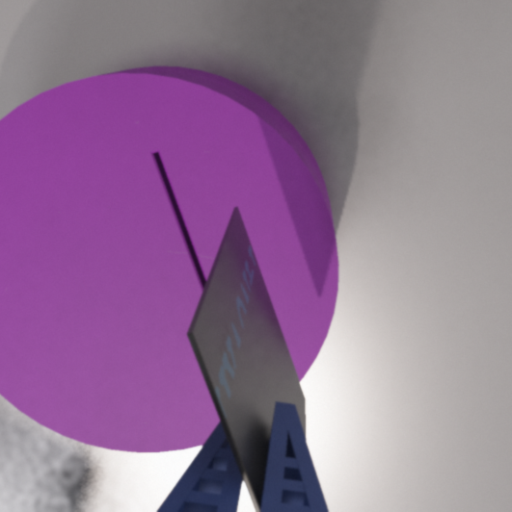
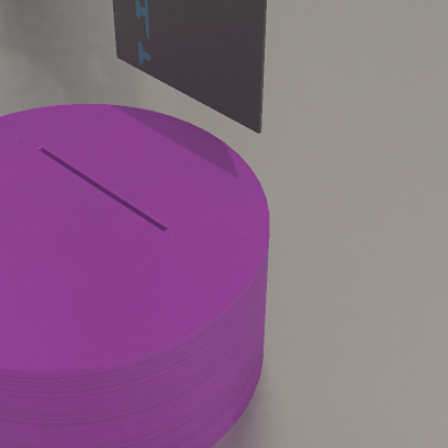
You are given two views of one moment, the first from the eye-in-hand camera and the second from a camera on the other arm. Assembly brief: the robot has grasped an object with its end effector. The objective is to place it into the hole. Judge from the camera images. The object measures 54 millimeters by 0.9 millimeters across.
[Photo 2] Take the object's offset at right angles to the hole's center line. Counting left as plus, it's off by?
-25.6 mm
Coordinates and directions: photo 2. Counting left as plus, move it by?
25.6 mm
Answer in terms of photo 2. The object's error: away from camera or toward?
Away from the camera.
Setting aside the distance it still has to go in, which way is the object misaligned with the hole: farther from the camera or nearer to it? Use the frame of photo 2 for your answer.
Farther
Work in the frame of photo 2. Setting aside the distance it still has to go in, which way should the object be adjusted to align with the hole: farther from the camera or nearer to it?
Nearer
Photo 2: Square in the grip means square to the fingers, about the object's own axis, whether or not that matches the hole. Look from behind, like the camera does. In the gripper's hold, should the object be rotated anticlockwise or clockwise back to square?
It should be rotated clockwise by 27 degrees.
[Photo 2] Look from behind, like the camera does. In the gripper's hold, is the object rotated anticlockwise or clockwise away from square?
It's rotated anticlockwise by 27 degrees.
